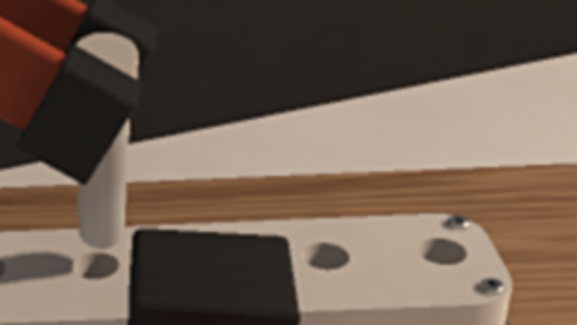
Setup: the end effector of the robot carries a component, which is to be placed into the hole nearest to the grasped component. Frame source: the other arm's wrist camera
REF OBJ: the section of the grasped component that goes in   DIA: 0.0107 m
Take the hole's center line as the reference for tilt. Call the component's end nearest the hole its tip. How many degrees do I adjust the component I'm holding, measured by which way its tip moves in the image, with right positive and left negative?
3.1°
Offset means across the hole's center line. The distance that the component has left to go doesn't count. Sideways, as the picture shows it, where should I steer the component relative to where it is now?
Further left
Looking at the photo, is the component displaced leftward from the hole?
No
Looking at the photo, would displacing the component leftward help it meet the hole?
Yes
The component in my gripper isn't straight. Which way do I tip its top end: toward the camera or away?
Away from the camera.
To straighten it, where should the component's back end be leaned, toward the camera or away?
It should be leaned away from the camera.
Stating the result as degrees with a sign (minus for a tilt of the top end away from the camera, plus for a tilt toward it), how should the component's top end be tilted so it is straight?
-17.9°
